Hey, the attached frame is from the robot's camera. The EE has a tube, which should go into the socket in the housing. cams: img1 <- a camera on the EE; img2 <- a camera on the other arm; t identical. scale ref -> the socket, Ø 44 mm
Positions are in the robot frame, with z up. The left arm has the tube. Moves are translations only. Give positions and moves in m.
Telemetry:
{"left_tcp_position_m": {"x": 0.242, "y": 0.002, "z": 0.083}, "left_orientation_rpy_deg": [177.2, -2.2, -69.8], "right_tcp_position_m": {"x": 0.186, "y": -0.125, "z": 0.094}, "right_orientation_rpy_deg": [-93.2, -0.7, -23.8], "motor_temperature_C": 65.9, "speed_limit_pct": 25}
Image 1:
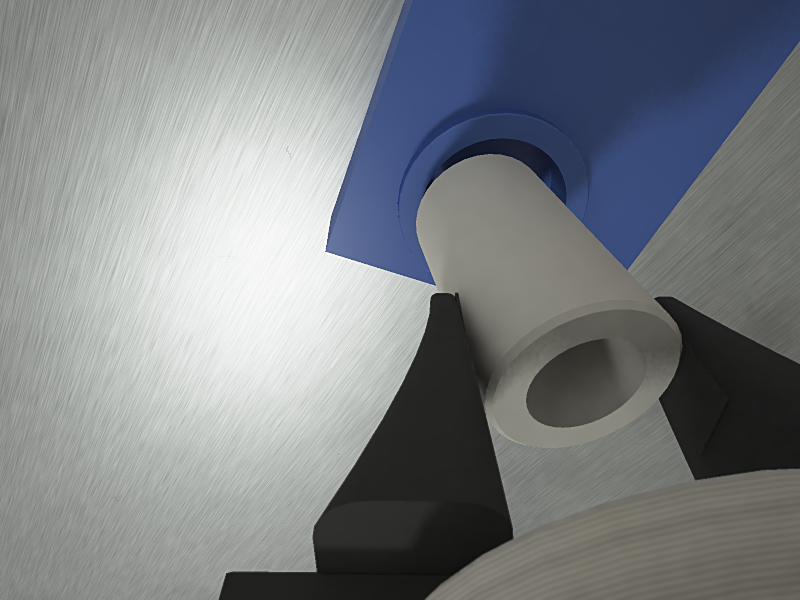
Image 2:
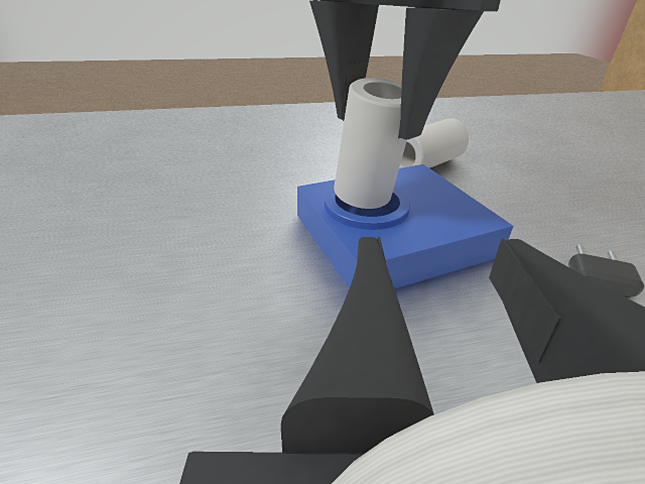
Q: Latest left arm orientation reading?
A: [177.2, -2.2, -69.8]
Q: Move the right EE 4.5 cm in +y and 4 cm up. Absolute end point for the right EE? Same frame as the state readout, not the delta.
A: {"x": 0.186, "y": -0.080, "z": 0.134}
